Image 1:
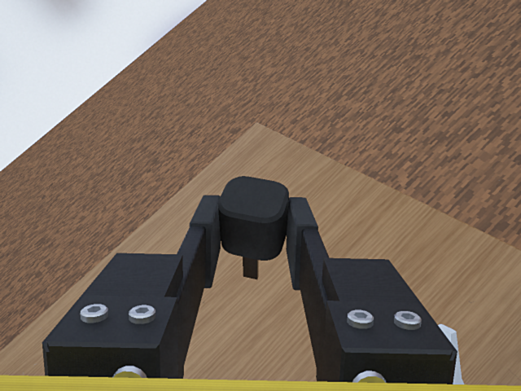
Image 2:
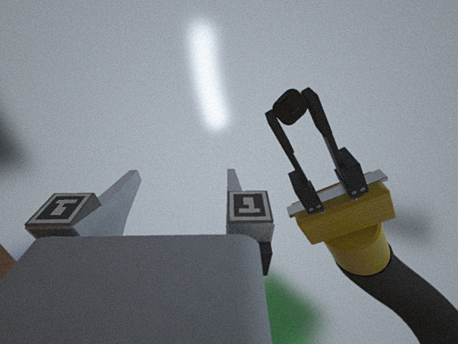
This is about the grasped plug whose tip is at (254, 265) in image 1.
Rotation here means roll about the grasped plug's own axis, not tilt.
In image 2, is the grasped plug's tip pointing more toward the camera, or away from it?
Toward
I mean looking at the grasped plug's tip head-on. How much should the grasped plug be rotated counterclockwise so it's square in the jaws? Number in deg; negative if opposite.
-14.6
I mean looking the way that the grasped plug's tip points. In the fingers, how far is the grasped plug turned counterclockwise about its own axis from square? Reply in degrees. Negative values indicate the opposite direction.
-14.6
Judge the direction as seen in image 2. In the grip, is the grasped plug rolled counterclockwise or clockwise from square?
Counterclockwise
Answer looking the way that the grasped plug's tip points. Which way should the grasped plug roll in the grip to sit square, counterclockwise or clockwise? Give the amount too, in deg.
Counterclockwise, 14.6 degrees
